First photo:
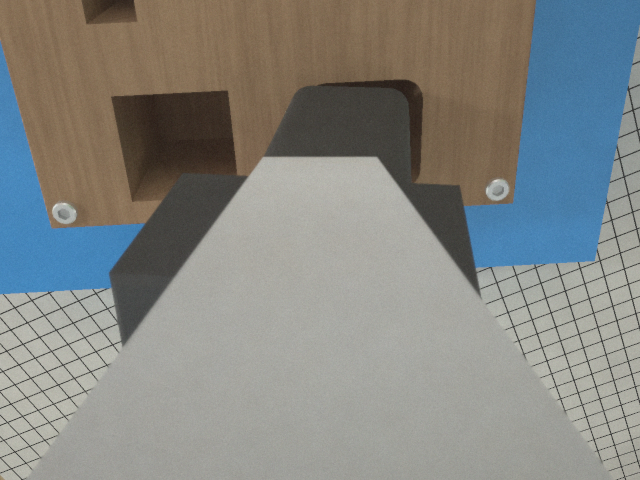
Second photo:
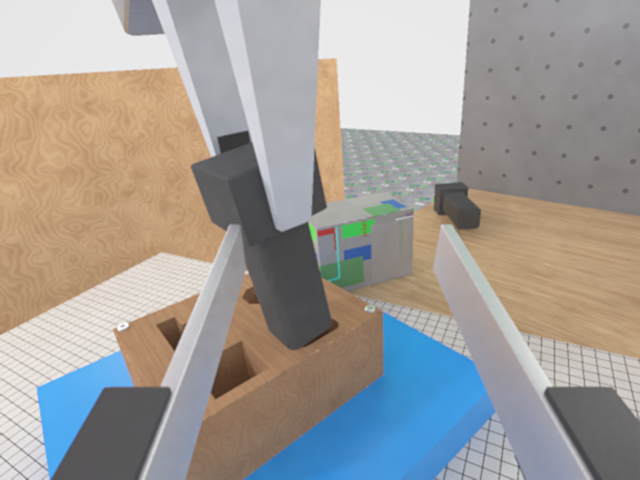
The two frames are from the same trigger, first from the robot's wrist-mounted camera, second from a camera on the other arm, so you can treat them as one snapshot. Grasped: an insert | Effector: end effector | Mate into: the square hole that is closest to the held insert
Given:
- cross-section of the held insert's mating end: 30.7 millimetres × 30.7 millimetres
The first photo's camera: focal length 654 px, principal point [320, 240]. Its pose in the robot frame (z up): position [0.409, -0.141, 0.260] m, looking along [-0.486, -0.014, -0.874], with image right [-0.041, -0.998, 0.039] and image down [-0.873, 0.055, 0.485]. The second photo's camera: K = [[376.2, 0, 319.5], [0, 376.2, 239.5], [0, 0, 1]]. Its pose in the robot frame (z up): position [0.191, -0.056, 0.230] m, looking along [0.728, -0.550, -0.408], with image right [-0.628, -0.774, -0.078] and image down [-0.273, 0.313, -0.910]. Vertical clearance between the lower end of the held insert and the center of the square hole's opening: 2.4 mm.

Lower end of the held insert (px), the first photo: [348, 143]
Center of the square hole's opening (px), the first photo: [364, 138]
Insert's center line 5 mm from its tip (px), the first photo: [347, 150]
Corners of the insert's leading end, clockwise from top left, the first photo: [290, 85], [410, 88], [402, 198], [293, 193]
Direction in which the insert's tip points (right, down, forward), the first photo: [0.11, -0.48, 0.87]
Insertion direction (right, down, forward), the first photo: [-0.04, -0.48, 0.87]
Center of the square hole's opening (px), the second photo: [306, 325]
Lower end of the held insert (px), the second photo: [299, 325]
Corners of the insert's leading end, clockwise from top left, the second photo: [265, 327], [305, 301], [336, 323], [292, 353]
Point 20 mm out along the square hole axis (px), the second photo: [302, 296]
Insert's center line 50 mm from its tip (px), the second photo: [278, 254]
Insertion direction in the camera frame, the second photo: [0.08, 0.91, 0.41]
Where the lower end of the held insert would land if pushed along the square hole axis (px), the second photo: [300, 328]
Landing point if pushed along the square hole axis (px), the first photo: [348, 140]

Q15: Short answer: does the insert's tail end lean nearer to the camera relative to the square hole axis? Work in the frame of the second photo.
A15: Yes

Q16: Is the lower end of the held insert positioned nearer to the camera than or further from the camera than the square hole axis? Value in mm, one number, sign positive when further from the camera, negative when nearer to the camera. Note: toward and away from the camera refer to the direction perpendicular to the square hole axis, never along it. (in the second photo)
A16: -2.6

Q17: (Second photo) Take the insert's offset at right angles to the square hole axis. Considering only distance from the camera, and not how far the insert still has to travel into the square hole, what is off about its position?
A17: It is too close to the camera

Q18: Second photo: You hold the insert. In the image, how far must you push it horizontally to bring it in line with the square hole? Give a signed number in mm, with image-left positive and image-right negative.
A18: -3.5 mm

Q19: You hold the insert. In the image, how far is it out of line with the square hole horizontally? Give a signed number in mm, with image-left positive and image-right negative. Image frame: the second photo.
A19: +3.5 mm

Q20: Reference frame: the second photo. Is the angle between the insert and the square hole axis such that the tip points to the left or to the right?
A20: Right

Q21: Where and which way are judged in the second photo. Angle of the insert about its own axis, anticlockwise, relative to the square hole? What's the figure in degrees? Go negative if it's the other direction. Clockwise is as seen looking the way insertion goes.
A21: -2.3

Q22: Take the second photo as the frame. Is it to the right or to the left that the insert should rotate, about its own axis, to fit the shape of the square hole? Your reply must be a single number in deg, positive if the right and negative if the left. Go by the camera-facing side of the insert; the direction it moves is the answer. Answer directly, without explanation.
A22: 2.3
